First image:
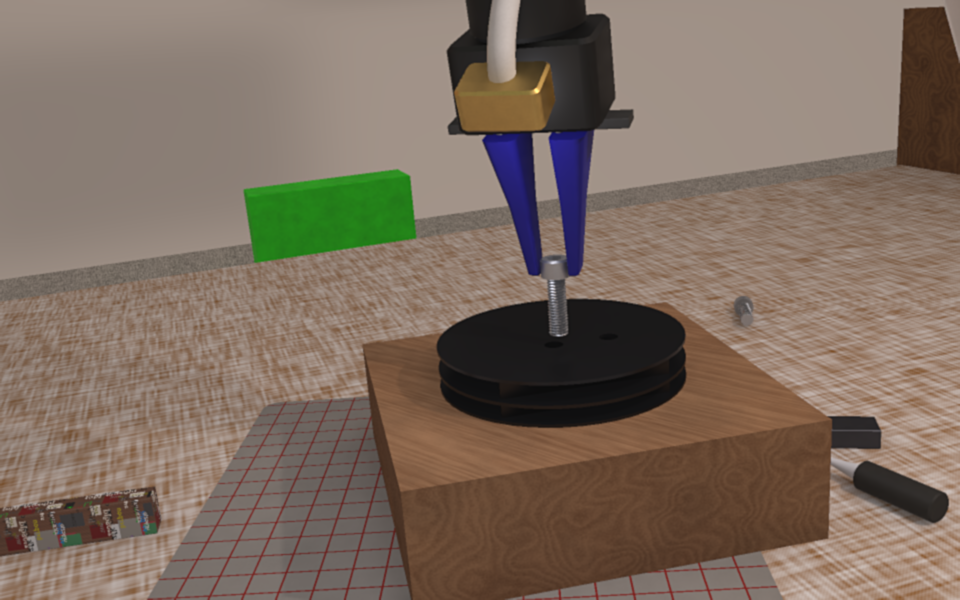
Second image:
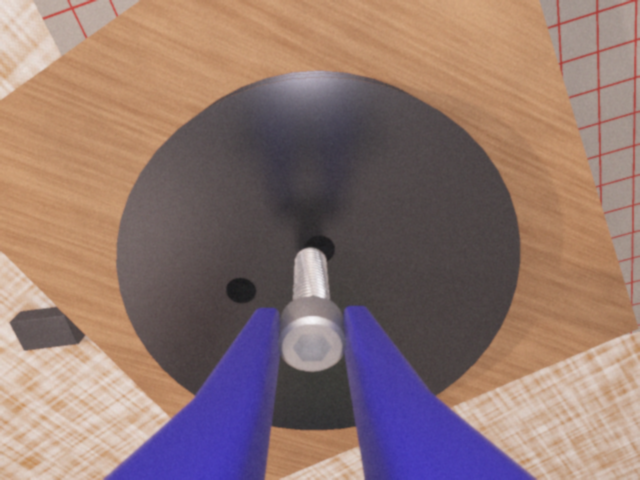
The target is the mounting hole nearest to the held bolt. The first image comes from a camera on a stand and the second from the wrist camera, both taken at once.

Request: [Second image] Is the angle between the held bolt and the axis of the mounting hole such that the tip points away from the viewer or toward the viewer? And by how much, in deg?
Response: 0°
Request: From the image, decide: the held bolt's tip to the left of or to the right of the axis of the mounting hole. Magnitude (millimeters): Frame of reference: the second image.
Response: Left, 3.6 mm
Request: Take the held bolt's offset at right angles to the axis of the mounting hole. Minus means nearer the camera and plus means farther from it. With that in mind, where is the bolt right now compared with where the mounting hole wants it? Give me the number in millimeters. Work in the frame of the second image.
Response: +1.2 mm
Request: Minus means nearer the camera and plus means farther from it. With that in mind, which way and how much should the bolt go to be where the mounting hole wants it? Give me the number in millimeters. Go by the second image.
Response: -1.2 mm
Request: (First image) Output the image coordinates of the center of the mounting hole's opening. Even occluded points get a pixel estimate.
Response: x=553, y=344
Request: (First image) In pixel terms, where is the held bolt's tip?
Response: x=559, y=333
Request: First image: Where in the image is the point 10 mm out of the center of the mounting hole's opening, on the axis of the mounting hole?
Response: x=552, y=329
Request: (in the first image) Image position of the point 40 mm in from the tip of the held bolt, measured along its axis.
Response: x=555, y=272
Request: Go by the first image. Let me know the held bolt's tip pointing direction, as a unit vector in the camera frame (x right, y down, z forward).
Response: [0.08, 0.95, 0.29]
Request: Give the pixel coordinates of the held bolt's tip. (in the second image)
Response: x=310, y=261
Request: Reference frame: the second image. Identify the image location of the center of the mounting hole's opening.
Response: x=319, y=249
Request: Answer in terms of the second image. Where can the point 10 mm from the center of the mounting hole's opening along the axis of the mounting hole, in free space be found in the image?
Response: x=320, y=261
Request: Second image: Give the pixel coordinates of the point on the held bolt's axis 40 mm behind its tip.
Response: x=311, y=326
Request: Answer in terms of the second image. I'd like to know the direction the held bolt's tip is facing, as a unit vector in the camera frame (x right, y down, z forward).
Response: [-0.03, -0.43, 0.90]
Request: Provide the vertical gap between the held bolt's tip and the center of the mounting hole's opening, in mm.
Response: 7.1 mm
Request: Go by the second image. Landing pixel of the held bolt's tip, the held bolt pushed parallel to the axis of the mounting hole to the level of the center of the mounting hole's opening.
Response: x=310, y=252
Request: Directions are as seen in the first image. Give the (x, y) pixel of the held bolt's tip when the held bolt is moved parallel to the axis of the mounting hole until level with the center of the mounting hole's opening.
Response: x=559, y=344
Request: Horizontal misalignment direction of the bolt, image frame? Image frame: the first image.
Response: right
